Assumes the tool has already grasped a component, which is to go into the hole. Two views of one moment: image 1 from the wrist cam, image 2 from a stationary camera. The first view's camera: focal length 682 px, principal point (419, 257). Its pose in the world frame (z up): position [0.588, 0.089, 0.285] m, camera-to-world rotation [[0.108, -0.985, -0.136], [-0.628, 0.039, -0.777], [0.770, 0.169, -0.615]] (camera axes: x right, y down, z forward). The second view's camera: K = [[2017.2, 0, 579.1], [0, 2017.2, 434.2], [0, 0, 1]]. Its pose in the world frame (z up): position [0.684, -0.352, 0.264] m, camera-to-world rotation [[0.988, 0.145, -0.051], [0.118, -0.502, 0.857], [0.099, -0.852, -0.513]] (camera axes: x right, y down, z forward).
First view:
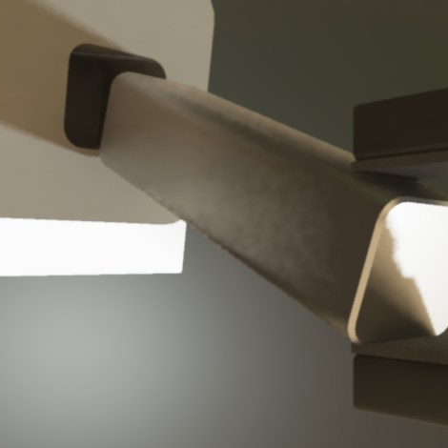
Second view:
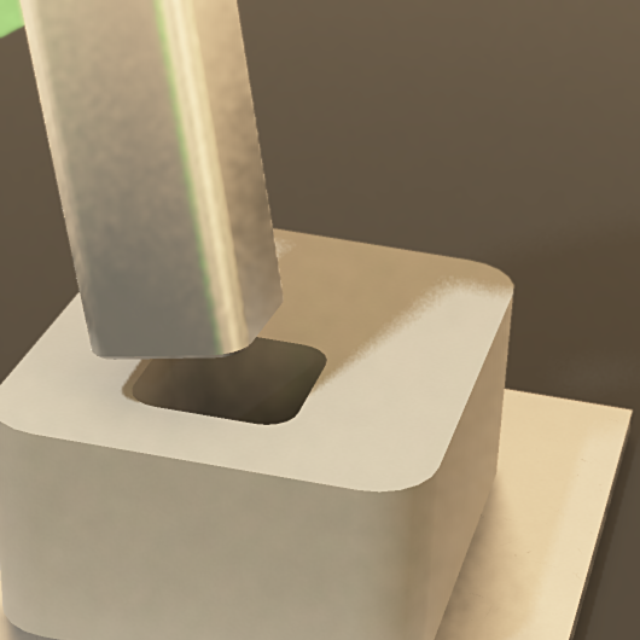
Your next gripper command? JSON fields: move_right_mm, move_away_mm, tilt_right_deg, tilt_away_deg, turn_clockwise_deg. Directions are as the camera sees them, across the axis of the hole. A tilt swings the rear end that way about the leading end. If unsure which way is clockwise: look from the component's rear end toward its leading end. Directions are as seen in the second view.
{"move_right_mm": 7.7, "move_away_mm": 3.7, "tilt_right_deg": 10, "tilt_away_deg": -8, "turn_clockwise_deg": 0}

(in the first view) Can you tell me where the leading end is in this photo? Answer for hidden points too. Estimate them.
(153, 126)

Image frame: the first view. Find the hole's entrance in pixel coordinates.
(117, 102)

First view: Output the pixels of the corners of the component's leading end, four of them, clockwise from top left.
(115, 71), (203, 90), (186, 174), (98, 164)

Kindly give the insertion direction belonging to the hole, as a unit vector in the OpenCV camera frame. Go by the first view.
[-0.77, -0.17, 0.61]

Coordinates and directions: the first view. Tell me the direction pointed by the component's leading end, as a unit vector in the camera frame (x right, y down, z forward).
[-0.68, -0.36, 0.64]

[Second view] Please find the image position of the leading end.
(190, 328)

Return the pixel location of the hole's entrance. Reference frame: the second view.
(231, 374)

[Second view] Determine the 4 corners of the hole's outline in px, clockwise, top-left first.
(178, 323), (334, 349), (289, 429), (121, 401)

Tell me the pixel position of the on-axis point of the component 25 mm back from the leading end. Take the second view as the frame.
(167, 201)

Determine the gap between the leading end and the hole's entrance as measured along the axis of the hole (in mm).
12

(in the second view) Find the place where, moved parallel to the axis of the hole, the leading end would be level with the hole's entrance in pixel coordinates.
(190, 383)

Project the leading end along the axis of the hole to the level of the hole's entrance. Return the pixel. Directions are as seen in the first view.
(133, 124)

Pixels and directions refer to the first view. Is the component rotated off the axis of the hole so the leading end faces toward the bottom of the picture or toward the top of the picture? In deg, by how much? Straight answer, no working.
11° up

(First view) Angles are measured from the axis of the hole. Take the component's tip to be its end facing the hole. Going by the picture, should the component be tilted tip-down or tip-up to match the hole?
tip-down
